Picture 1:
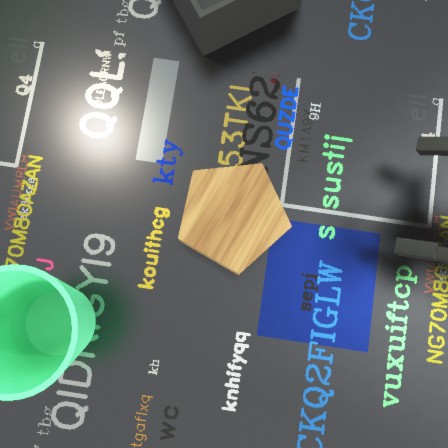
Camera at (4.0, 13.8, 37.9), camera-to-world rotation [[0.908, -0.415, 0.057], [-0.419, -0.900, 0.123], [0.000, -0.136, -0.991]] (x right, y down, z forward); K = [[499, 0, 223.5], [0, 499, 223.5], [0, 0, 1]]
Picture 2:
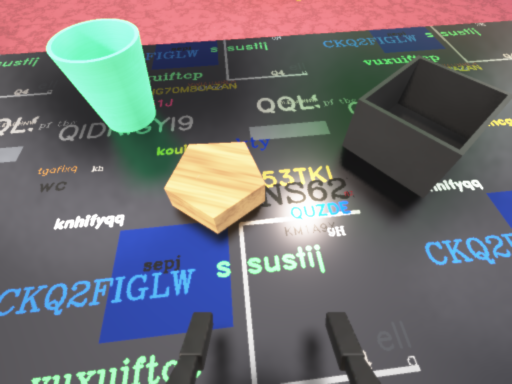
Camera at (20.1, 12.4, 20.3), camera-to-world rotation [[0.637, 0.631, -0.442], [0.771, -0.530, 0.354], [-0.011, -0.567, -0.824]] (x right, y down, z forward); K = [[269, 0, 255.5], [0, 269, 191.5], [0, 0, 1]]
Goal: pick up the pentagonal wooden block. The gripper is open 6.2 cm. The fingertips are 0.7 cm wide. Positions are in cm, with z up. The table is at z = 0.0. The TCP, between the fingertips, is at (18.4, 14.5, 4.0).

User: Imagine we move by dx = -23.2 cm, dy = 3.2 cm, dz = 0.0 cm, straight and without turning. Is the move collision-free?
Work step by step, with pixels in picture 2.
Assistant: Path of the gripper's tip: (269, 319) to (136, 96)
Height above the table: 4.0 cm to 4.0 cm
After 21.6 cm, a finger hits the cup at (107, 101).
Answer: No.

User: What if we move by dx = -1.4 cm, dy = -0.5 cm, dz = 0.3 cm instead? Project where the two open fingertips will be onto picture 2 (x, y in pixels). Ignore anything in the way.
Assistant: (191, 303) and (302, 302)
